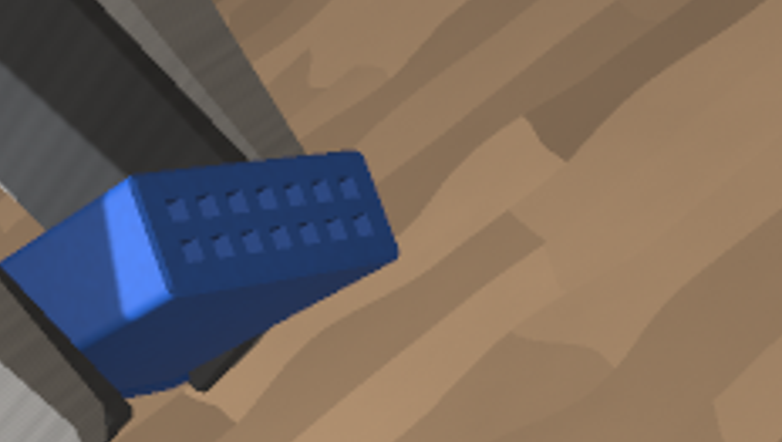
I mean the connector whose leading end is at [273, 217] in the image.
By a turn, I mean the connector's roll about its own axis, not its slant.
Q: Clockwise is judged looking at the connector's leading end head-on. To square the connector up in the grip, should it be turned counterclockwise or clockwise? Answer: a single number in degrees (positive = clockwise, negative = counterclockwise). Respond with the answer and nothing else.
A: -19

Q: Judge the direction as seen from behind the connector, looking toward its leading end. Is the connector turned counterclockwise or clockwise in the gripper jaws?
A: Counterclockwise
